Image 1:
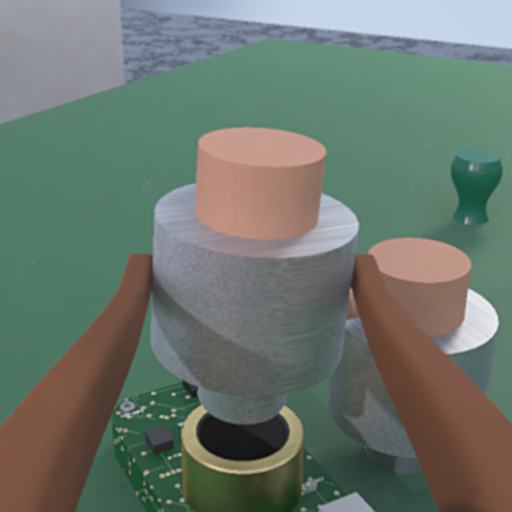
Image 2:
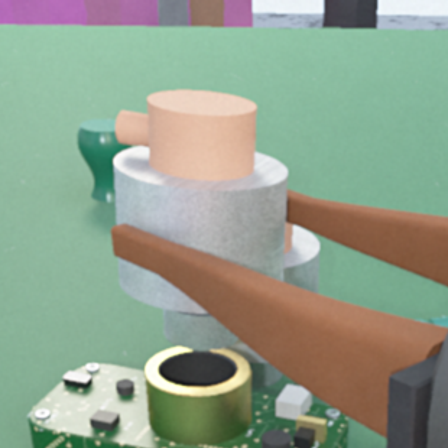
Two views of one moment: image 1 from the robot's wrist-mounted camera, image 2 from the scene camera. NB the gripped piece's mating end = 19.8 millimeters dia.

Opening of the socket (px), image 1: (242, 430)
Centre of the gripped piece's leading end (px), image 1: (241, 398)
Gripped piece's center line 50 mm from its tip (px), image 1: (258, 190)
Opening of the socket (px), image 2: (197, 368)
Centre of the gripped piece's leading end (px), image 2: (201, 336)
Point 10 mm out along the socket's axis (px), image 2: (196, 335)
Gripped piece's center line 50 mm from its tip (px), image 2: (202, 143)
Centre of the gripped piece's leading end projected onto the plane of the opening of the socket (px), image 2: (203, 372)
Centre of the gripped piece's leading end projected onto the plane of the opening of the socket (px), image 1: (241, 437)
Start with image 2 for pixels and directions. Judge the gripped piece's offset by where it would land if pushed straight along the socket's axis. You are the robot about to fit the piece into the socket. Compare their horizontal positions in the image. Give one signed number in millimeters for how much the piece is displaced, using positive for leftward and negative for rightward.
-1.5 mm
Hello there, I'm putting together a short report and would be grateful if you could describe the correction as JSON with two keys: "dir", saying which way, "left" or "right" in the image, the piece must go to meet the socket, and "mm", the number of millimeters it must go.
{"dir": "left", "mm": 1.5}
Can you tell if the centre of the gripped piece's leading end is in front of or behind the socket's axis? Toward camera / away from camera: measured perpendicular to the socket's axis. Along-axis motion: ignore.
In front
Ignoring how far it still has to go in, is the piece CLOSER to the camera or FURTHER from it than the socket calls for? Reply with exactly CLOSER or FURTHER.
CLOSER
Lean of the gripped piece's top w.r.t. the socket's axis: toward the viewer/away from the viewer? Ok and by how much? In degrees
Away, 3°
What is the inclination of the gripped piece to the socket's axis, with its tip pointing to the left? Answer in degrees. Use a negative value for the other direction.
3
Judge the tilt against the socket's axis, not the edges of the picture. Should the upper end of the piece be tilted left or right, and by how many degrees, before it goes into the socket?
Left, 3 degrees
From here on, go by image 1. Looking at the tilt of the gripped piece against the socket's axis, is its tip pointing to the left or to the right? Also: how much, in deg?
Left, 4°
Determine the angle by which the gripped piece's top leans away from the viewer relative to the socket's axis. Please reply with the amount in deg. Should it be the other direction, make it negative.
1
